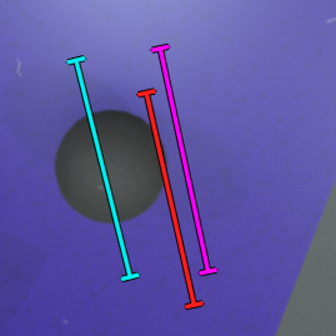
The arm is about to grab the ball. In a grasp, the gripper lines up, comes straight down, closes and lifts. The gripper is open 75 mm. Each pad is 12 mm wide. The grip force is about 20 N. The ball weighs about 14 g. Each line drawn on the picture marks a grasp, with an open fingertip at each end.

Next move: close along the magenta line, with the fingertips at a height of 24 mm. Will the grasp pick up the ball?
No
